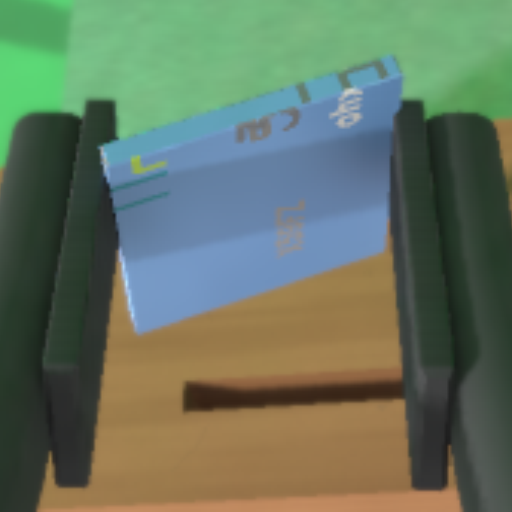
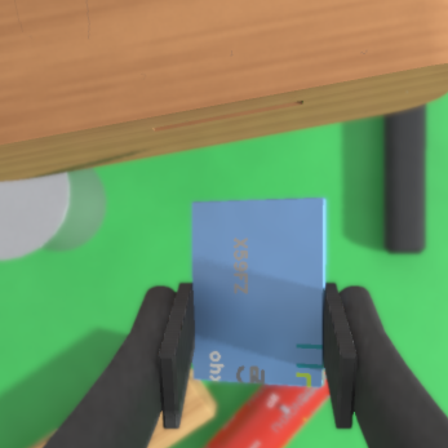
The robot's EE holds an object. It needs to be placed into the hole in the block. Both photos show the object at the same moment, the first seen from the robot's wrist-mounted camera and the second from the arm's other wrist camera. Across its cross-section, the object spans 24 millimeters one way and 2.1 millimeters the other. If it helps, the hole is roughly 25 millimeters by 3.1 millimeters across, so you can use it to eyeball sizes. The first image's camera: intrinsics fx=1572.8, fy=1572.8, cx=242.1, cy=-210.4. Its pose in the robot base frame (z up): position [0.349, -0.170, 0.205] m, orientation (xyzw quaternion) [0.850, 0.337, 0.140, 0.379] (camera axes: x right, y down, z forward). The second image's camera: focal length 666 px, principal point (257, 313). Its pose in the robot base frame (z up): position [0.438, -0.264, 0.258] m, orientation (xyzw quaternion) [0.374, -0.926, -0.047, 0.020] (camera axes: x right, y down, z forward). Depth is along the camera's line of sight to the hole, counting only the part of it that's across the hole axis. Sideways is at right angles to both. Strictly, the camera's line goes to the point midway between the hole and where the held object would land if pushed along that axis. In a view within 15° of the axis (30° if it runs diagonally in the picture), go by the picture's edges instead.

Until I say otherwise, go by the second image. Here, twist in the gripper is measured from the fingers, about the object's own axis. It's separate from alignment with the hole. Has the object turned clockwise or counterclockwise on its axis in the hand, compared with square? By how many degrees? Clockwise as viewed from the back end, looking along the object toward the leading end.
counterclockwise, 20°

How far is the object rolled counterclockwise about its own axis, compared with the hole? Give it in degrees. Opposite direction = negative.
20

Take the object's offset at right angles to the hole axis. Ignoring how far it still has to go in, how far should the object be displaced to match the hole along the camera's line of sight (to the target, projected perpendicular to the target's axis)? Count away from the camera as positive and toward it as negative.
-5 mm

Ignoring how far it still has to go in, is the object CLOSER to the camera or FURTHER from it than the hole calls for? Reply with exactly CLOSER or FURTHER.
FURTHER

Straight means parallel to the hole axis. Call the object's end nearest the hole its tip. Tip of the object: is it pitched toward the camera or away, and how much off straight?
Away, 2°

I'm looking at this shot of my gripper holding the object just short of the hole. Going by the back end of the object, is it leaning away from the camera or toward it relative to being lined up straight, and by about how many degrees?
Toward the camera, 2°
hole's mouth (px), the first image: (309, 388)
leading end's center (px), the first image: (259, 282)
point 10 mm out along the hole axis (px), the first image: (291, 346)
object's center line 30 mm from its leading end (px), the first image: (254, 121)
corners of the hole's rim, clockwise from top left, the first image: (183, 381), (438, 365), (440, 397), (182, 412)
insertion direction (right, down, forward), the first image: [0.20, 0.66, 0.72]
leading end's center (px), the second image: (257, 199)
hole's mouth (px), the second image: (228, 116)
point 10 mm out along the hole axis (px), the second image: (239, 177)
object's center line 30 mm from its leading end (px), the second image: (257, 371)
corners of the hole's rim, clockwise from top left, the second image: (152, 128), (303, 100), (302, 104), (155, 131)
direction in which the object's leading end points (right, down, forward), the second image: [0.00, -1.00, -0.08]
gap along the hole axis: 14 mm
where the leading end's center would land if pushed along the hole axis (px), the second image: (242, 118)
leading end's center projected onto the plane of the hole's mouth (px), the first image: (285, 344)
